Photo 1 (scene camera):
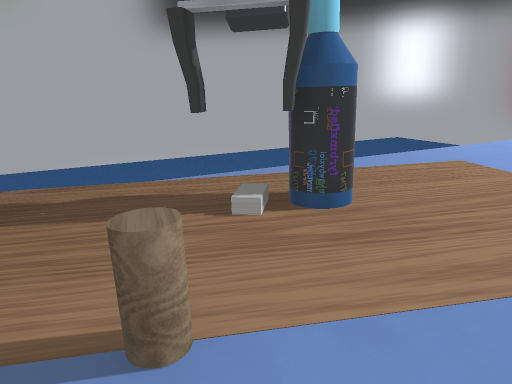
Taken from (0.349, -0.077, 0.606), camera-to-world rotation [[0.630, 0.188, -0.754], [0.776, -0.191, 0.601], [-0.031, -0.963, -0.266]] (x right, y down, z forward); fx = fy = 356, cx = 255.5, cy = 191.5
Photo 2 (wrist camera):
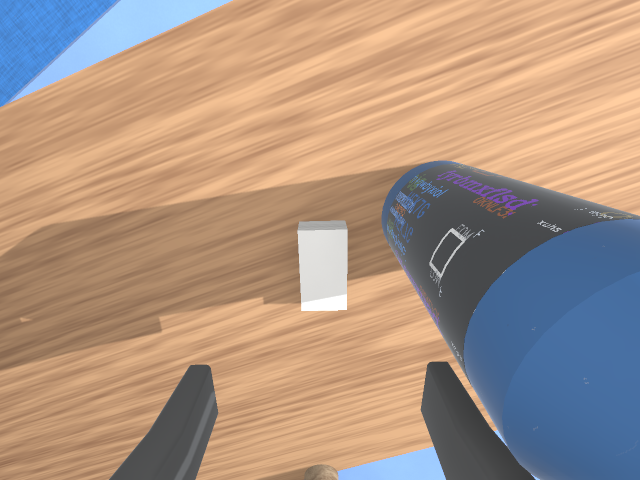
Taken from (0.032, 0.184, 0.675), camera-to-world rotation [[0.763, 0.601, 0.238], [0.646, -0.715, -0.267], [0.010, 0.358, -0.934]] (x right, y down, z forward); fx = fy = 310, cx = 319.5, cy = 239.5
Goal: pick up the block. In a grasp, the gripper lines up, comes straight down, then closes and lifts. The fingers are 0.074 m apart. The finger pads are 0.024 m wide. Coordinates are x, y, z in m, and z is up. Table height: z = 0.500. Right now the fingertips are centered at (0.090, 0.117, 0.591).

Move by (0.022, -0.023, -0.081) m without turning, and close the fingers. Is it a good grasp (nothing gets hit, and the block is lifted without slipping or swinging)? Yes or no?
No

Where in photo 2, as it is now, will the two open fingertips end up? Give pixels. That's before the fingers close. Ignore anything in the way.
(263, 325) and (379, 323)

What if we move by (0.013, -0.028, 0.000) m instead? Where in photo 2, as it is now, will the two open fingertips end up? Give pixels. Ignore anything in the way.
(204, 449) and (395, 446)
